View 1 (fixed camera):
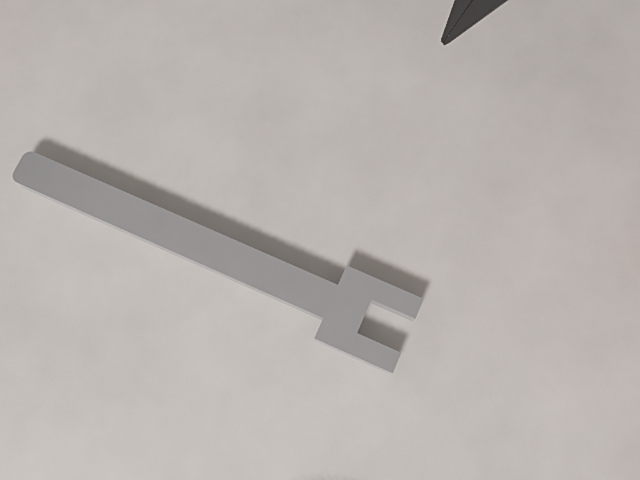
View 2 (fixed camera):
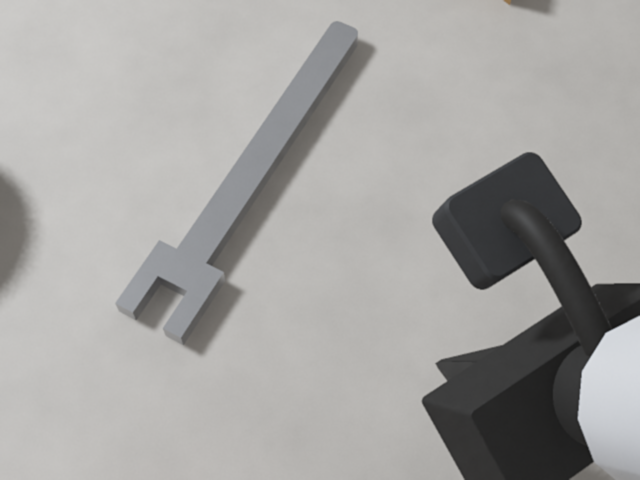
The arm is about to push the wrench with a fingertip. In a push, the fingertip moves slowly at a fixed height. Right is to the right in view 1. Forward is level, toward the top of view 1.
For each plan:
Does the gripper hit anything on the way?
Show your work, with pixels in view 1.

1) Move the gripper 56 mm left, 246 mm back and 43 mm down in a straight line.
Path of the gripper's tip: [444, 42] to [356, 441]
Height above the table: 39 mm to -3 mm
After 157 mm, a finger hits the wrench at [393, 286].
Answer: Yes
